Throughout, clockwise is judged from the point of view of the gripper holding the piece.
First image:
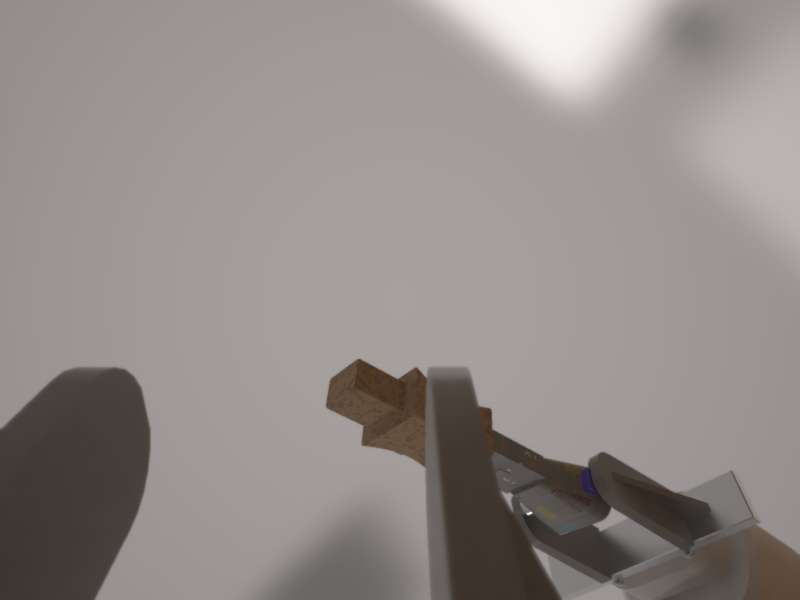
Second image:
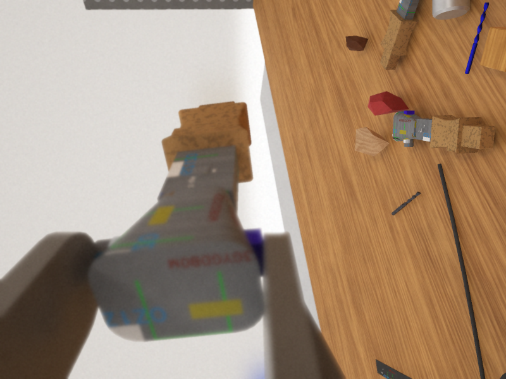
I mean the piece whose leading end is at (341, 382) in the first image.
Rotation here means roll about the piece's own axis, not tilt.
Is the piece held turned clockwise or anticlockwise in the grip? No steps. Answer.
anticlockwise
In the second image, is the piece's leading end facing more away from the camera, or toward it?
away
